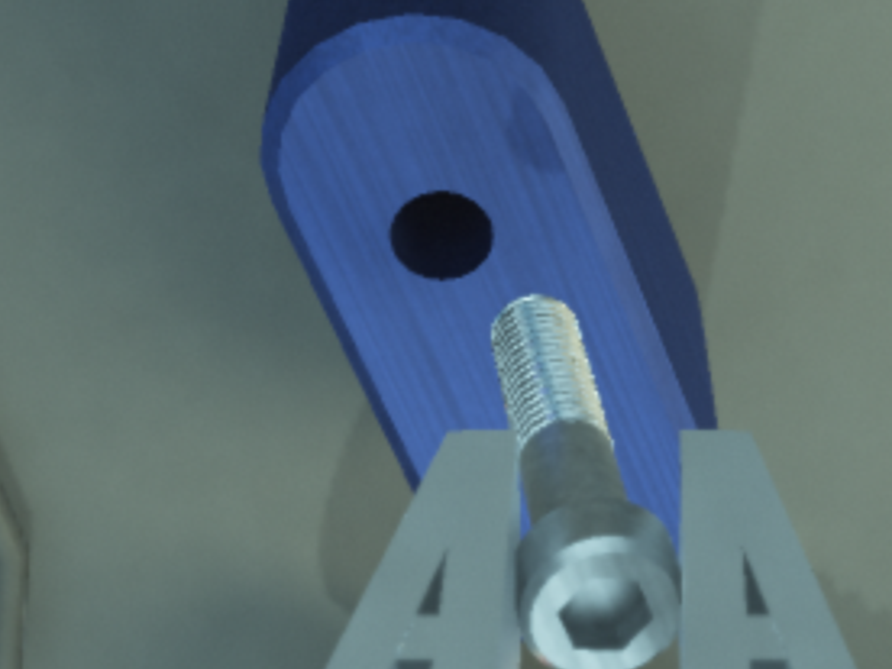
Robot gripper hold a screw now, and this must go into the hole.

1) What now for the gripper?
Tilt the screw's back end 7° left and 3° away from the camera, pivoting on its tip. Move the screw 0.0063 m left and 0.0027 m toward the camera. Then push it straight in.
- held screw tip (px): (533, 331)
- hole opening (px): (441, 236)
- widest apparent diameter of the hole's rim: 104 px
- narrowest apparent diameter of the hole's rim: 89 px
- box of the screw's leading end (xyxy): [490, 293, 577, 369]
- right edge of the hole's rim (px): (493, 236)
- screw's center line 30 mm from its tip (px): (604, 609)
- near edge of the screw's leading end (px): (534, 293)
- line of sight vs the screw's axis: 31°
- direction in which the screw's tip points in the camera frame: [-0.17, -0.39, 0.90]
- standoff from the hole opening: 0.0077 m
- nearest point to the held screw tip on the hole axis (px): (438, 296)
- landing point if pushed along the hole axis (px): (532, 270)
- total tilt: 7°
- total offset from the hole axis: 0.0068 m
